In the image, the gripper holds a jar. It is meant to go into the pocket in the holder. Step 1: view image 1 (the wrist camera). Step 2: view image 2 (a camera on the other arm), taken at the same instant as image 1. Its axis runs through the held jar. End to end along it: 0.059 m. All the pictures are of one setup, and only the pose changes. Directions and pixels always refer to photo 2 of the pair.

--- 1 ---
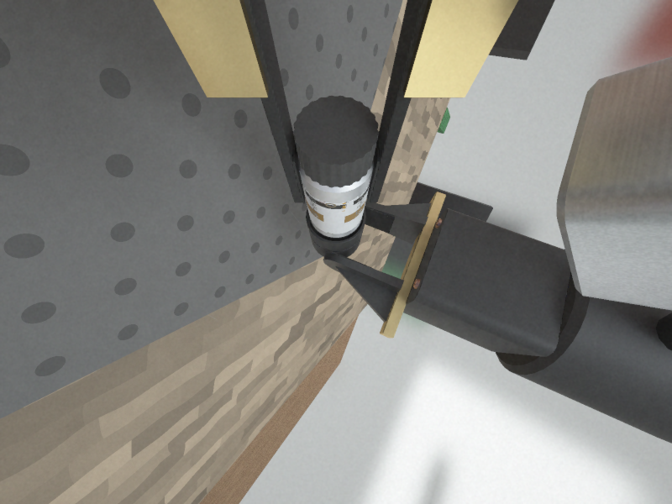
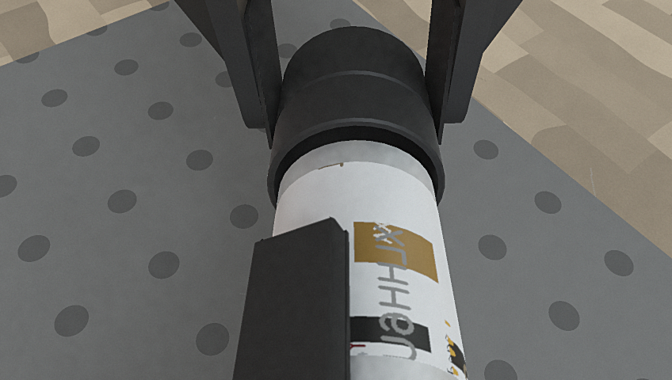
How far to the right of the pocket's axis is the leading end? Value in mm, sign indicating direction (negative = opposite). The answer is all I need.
0

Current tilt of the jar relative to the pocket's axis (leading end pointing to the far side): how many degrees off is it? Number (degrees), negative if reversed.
0
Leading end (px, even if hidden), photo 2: (355, 192)
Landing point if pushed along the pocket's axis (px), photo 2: (355, 191)
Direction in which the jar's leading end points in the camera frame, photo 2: [0.01, -0.69, 0.72]

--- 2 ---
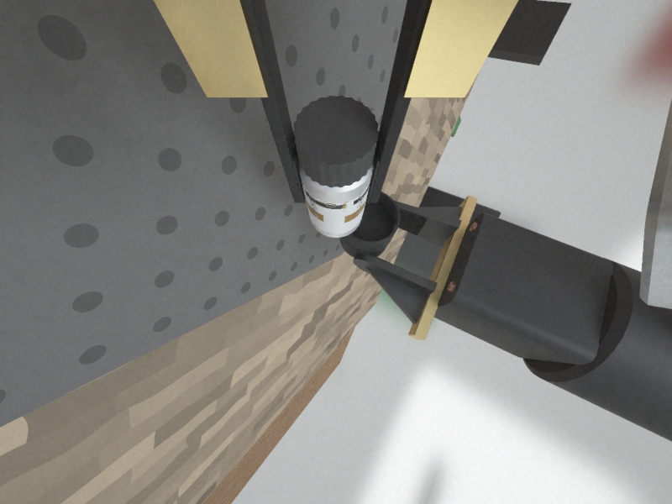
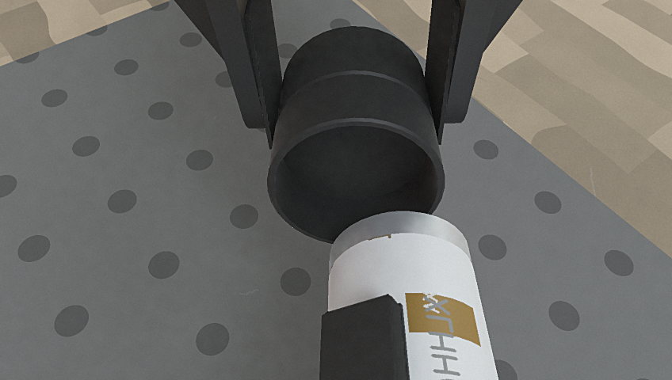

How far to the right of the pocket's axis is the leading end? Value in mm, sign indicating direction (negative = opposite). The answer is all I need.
7

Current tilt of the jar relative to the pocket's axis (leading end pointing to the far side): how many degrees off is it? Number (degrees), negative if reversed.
0
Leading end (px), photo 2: (397, 250)
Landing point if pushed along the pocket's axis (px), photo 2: (397, 247)
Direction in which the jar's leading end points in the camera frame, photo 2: [0.01, -0.69, 0.72]
